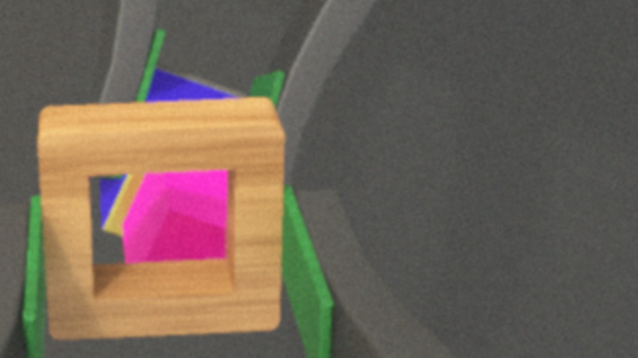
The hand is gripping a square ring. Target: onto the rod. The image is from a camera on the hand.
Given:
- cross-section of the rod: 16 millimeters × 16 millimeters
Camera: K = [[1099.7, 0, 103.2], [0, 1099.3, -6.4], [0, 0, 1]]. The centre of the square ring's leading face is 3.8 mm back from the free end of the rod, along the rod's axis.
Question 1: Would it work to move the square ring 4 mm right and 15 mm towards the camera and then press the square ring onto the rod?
Not yet. That move goes the wrong way. Roll the square ring 23.7 degrees clockwise, as seen from its back end. Shift the square ring 4 mm right and 15 mm away from the camera. Then slide it straight on.
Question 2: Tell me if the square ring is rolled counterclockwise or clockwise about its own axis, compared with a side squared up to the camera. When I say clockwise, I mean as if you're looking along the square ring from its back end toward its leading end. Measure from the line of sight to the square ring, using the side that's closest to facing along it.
Clockwise
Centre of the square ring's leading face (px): (158, 203)
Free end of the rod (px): (198, 269)
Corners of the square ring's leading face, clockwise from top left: (39, 106), (273, 96), (269, 293), (50, 303)
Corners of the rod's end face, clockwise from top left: (169, 209), (268, 243), (225, 327), (128, 296)
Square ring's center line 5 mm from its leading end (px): (161, 222)
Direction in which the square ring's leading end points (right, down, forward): [-0.03, -0.35, 0.94]
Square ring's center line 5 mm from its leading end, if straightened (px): (161, 222)
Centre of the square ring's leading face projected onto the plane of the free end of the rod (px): (156, 189)
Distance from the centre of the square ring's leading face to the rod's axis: 15 mm
